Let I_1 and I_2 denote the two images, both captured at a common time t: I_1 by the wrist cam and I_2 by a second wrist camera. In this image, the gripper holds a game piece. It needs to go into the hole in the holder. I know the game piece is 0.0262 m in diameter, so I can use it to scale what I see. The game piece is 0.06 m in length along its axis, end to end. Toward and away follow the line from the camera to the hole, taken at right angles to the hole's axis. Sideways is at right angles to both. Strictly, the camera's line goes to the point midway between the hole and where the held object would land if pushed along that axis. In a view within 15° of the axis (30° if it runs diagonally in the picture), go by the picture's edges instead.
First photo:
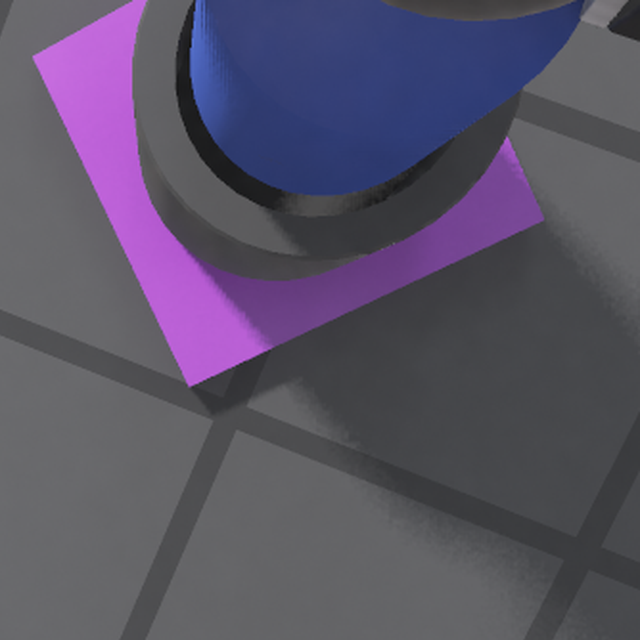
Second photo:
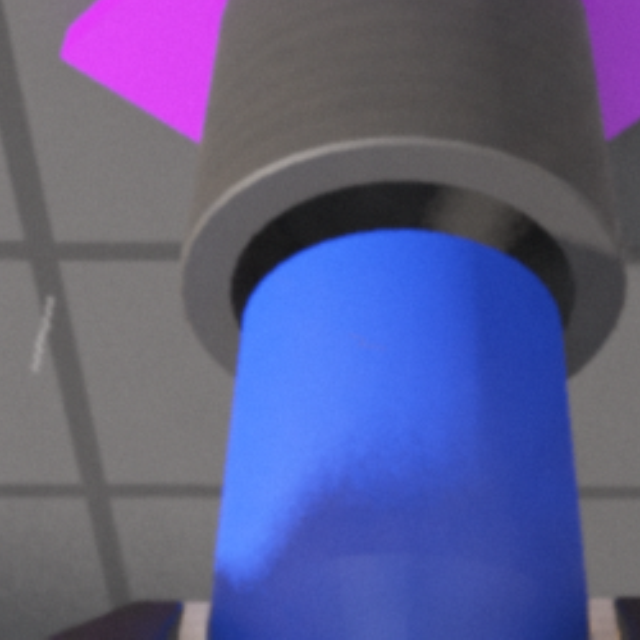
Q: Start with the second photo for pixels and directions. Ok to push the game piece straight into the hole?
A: Yes. It's lined up and straight, so slide it straight in.
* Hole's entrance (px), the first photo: (324, 65)
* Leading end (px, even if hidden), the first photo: (329, 56)
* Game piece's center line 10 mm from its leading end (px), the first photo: (350, 20)
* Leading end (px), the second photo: (402, 332)
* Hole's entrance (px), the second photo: (403, 300)
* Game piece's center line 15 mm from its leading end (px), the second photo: (400, 497)
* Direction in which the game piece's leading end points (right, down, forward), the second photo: [-0.01, -0.63, 0.78]
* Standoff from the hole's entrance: 3 mm
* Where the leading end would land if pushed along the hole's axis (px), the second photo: (402, 301)
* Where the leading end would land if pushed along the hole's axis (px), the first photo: (323, 66)

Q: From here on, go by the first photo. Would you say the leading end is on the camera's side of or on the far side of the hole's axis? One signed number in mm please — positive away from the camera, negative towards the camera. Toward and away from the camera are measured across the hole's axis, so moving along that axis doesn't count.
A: 0
